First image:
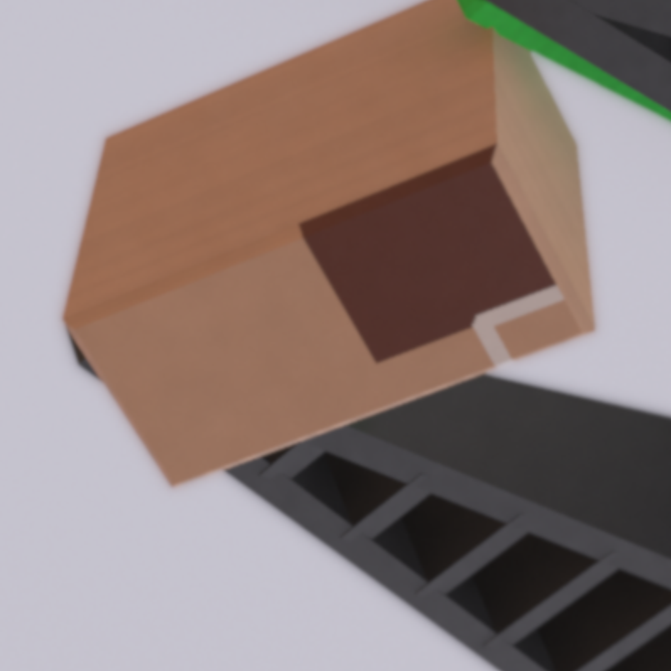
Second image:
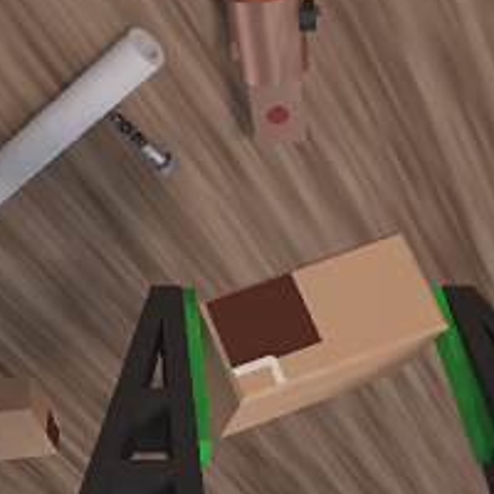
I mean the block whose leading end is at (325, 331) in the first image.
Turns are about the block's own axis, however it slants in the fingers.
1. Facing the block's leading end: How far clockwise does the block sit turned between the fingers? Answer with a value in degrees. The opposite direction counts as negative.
20
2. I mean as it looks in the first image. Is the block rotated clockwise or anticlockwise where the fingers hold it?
Clockwise
